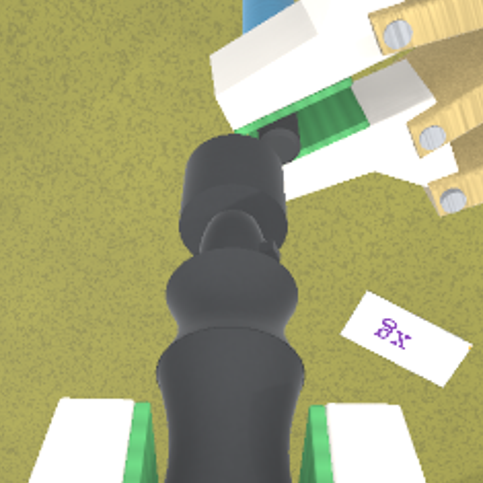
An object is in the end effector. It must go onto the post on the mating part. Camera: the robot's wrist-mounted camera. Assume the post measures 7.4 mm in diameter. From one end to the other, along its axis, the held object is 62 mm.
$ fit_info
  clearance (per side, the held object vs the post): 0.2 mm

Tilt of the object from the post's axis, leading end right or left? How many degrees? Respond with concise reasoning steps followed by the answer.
Leading end at [234, 175]
50 mm back along its center line: [228, 452]
If it were straight, that would be at [227, 447]
The difference has a component of 0.6 px right
At about 9.75 px/mm, that's 0.6 / 9.75 = 0.1 mm
Its tail end leans asin(0.1 / 50) = 0° that way
=> 0°
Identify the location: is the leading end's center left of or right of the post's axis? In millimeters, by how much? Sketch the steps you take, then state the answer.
Leading end at [234, 175], post at [279, 150]
Gap along the axis ≈ 8.6 mm
Pushed straight on, it lands at [234, 147]
Its miss has a component of 44.6 px left
Scale that way ≈ 5.89 px/mm
Offset = 44.6 / 5.89 = 7.6 mm
=> Left, 7.6 mm
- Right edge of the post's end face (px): [295, 149]
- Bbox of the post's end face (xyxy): [263, 136, 295, 163]
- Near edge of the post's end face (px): [279, 136]
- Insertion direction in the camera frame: [0.02, -0.62, 0.79]
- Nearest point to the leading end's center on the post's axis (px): [281, 178]
